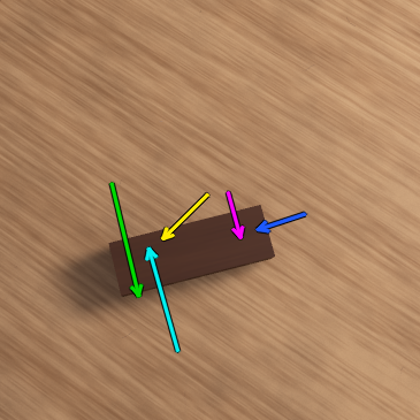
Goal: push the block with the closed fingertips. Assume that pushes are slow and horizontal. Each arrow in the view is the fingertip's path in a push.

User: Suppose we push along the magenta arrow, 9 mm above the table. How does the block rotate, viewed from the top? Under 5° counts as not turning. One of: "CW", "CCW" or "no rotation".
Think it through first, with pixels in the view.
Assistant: The push goes from [228, 192] to [240, 237].
In the view, it goes mostly down.
The center of mass is at [191, 251].
The push's line passes right of the center of mass.
Pushing down, right of the center of mass, turns it clockwise.
Answer: CW
